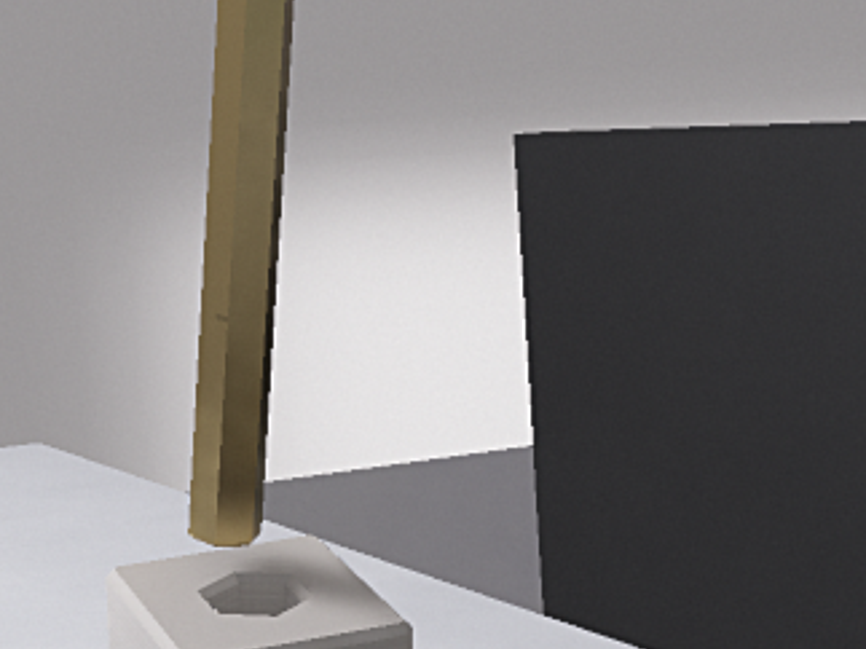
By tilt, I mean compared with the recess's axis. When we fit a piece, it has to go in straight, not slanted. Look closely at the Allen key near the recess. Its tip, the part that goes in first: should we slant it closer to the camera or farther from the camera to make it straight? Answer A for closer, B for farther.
B

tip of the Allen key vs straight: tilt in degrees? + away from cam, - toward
-4°

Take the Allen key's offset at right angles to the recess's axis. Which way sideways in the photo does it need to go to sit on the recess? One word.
right

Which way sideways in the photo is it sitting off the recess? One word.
left

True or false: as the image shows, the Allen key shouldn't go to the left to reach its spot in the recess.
True

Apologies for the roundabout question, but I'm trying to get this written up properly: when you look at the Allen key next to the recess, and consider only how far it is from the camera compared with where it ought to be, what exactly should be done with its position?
Move it closer to the camera

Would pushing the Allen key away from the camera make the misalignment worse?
Yes

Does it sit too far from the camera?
Yes.

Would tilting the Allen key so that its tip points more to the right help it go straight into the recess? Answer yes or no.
yes
